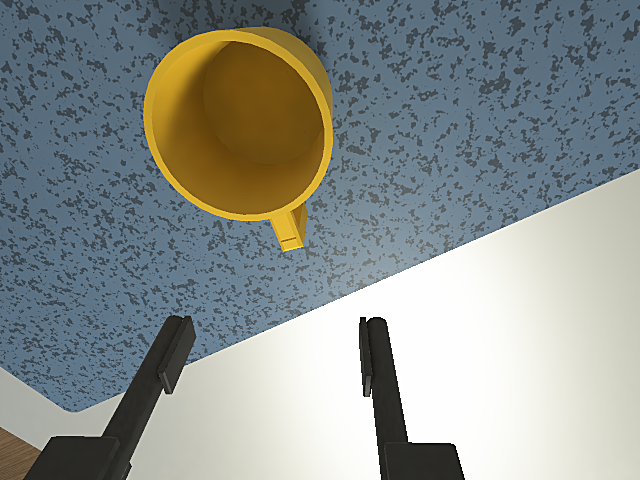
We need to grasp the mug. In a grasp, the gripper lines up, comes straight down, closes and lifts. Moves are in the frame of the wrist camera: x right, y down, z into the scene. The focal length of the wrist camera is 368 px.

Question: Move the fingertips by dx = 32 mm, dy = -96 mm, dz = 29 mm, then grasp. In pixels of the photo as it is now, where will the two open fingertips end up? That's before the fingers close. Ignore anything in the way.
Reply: [281, 108] and [419, 107]

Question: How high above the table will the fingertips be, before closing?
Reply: 53 mm

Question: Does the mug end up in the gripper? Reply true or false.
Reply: true
